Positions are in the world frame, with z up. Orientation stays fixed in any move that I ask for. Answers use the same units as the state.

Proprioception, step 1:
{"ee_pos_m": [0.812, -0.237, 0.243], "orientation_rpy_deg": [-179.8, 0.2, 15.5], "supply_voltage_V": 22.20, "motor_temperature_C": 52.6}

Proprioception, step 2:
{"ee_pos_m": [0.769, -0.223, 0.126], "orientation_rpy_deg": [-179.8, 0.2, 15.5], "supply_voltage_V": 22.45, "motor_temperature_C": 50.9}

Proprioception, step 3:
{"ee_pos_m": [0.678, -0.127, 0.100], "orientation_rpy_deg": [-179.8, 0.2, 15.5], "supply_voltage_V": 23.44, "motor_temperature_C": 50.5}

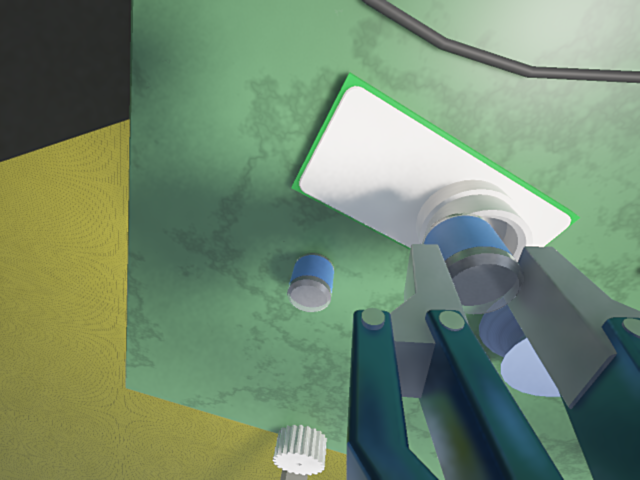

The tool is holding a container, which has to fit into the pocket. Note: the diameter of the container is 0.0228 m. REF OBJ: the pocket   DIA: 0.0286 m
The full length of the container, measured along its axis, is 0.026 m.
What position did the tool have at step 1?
[0.812, -0.237, 0.243]
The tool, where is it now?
[0.678, -0.127, 0.100]
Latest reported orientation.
[-179.8, 0.2, 15.5]
